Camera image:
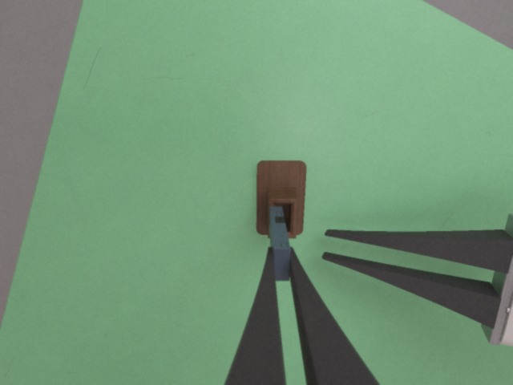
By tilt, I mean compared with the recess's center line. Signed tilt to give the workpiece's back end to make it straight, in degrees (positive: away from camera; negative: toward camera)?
+2.1°

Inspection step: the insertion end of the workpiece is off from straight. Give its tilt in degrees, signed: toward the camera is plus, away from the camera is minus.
-2.1°

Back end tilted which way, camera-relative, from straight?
Toward the camera.

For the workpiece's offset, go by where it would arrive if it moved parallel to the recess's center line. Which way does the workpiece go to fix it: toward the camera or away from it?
Away from the camera, 4.8 mm.

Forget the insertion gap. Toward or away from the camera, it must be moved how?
Away from the camera

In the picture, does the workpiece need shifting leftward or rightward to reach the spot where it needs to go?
It needs shifting rightward.

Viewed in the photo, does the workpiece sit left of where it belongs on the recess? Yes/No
Yes
